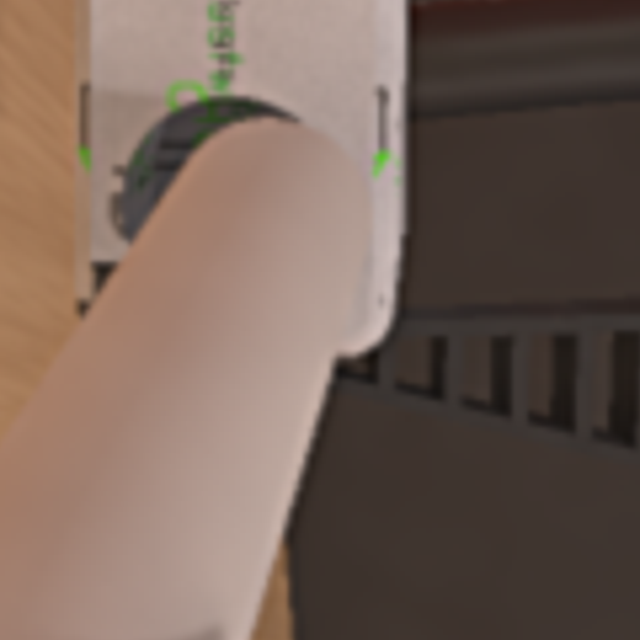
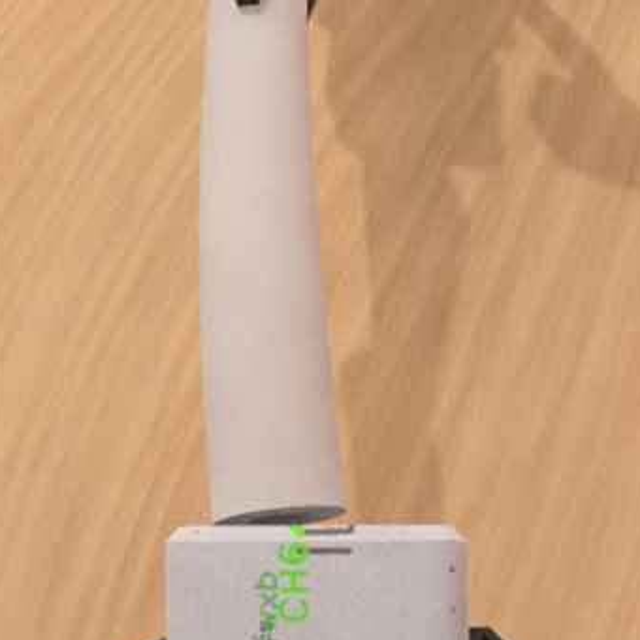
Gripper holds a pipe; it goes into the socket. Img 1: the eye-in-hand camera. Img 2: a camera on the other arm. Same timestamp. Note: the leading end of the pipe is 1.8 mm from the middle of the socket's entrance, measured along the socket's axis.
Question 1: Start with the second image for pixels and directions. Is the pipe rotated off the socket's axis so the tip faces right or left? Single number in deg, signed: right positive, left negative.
7
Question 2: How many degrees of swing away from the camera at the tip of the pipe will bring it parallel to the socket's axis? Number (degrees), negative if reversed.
5
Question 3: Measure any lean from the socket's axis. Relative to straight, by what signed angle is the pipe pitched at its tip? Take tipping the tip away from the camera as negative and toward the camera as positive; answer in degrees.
+5°
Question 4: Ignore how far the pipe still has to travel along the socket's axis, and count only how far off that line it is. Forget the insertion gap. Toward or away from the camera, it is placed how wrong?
Too much toward the camera
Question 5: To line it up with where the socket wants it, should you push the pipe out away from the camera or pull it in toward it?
Push out
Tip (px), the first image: (272, 215)
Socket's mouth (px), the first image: (230, 205)
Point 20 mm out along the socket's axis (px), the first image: (210, 233)
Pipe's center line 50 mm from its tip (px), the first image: (199, 370)
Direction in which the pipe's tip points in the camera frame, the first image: [0.09, -0.33, 0.94]
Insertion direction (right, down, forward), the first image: [0.04, -0.20, 0.98]
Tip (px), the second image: (280, 518)
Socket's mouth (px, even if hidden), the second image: (292, 530)
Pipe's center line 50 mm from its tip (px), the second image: (260, 256)
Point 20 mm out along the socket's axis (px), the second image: (293, 419)
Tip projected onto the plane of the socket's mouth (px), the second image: (280, 529)
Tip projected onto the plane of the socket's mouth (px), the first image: (274, 213)
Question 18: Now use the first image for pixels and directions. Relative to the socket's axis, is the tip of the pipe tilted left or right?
Right
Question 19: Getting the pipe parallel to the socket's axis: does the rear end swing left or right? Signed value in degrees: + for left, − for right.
-3
